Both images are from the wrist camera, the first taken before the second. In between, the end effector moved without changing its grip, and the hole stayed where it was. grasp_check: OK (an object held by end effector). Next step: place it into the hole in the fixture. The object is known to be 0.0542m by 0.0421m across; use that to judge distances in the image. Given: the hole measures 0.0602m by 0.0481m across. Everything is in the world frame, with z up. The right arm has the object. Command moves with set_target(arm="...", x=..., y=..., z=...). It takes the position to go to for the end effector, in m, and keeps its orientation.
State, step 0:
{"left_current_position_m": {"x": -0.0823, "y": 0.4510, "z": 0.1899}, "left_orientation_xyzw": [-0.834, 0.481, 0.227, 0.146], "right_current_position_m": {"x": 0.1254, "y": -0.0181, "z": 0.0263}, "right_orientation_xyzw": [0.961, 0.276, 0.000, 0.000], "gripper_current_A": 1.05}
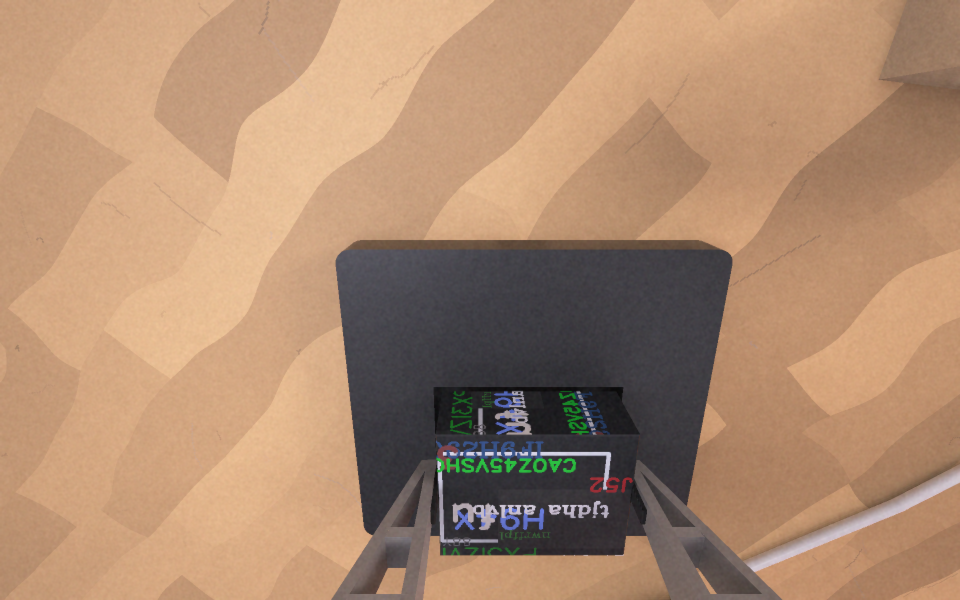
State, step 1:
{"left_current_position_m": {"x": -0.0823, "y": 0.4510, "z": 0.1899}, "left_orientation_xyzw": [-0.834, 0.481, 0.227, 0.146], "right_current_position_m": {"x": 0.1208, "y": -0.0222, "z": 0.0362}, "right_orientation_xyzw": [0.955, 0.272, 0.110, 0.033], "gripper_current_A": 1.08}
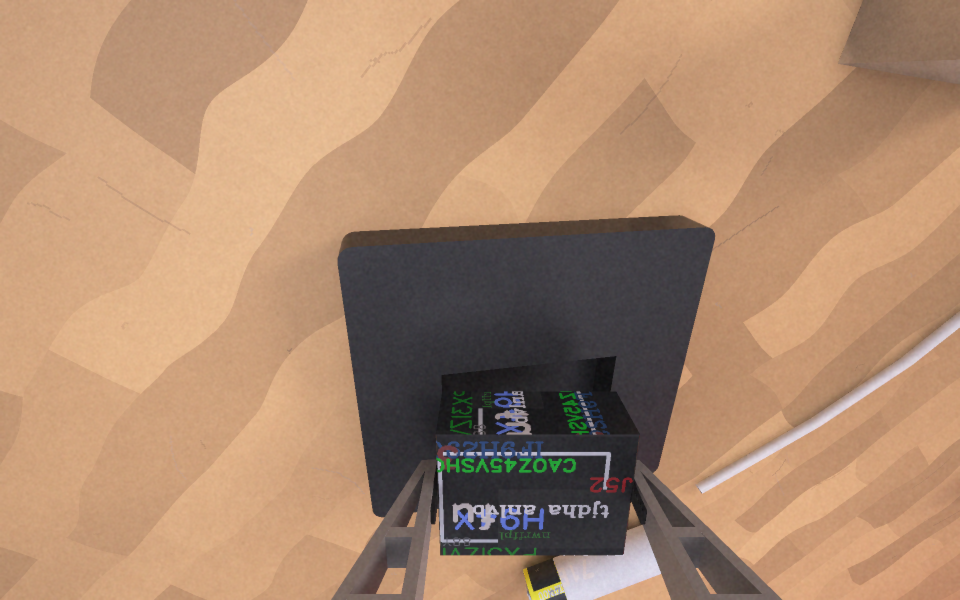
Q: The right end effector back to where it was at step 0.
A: set_target(arm="right", x=0.1254, y=-0.0181, z=0.0263)
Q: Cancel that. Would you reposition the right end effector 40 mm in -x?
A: set_target(arm="right", x=0.0808, y=-0.0222, z=0.0362)
